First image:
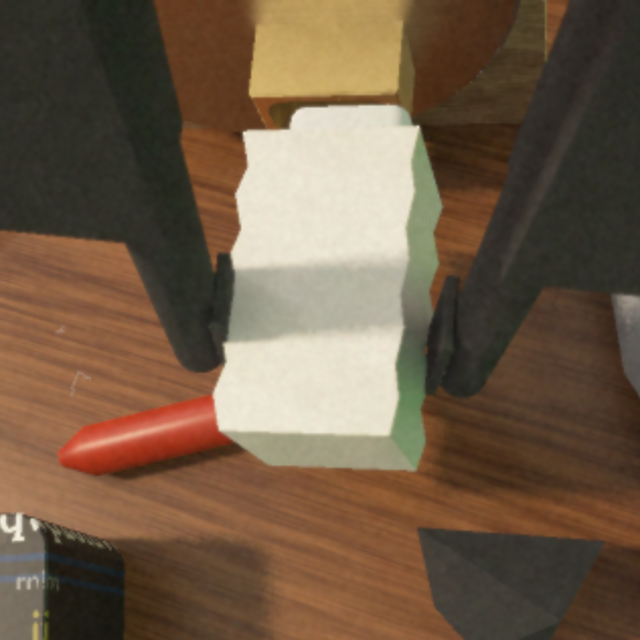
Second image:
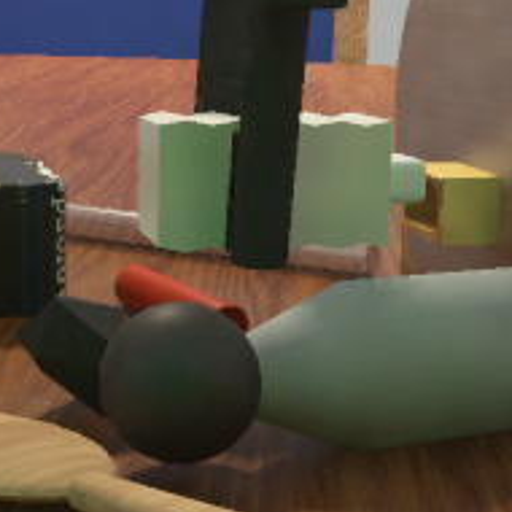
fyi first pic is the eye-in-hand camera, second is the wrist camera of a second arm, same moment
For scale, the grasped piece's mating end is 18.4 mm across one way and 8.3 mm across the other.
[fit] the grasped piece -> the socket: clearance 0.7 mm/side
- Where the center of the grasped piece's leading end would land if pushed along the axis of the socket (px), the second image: [429, 177]
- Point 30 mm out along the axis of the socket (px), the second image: [275, 204]
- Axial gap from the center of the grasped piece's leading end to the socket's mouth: 4.0 mm
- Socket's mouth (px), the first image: [331, 118]
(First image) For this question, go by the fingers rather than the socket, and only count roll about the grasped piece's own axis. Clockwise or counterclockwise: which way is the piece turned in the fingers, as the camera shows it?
counterclockwise
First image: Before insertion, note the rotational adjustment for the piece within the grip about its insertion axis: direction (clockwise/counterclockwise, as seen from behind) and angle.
Clockwise, 15°
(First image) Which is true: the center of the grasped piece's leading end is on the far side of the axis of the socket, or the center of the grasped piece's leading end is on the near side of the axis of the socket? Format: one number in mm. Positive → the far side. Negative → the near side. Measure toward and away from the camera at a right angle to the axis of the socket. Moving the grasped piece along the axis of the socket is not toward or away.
-7.0
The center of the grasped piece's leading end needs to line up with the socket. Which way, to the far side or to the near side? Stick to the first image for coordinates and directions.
Far side
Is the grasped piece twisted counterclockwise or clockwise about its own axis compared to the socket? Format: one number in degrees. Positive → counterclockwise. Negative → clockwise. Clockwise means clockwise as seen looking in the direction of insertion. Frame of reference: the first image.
1
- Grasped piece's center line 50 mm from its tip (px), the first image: [324, 438]
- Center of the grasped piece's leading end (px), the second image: [410, 177]
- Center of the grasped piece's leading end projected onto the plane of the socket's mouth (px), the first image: [355, 96]
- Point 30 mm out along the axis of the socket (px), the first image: [314, 295]
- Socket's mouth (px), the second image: [420, 202]
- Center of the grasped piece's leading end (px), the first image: [353, 120]
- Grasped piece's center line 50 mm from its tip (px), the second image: [158, 179]
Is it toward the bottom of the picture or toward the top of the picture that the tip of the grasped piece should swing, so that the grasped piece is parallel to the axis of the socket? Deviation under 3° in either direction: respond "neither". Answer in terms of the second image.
neither
